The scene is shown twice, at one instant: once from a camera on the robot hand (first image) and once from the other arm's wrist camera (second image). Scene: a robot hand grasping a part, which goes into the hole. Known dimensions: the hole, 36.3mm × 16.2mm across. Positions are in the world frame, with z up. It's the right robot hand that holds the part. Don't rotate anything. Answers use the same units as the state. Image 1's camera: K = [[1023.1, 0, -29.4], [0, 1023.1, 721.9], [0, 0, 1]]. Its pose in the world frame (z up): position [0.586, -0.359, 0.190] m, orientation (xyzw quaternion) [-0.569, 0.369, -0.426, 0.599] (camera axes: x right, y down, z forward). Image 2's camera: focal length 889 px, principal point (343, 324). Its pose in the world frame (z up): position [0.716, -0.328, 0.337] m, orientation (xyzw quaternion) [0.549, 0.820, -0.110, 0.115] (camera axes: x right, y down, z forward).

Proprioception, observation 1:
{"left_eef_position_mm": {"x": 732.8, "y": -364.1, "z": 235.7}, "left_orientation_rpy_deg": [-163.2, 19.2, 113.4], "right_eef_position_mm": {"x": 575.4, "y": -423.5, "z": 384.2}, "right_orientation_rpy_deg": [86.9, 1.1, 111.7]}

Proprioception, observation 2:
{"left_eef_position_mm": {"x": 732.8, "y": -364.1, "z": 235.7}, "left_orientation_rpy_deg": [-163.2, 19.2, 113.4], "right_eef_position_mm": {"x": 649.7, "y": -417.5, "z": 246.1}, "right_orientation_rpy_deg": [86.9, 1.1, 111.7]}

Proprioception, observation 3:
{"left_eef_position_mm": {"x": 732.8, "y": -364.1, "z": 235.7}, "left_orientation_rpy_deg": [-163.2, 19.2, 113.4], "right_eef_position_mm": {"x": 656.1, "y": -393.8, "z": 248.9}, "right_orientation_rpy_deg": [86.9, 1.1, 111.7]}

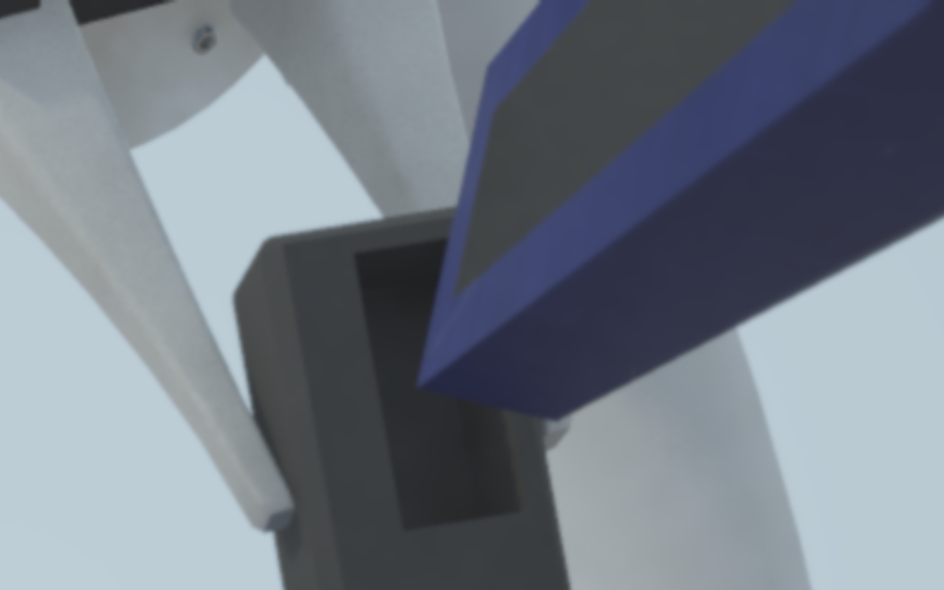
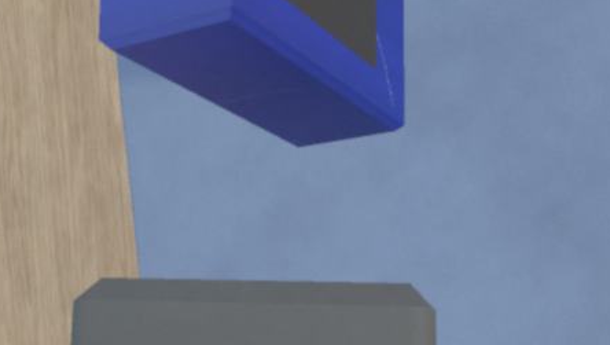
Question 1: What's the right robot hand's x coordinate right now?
656.1 mm
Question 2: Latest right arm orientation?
[86.9, 1.1, 111.7]
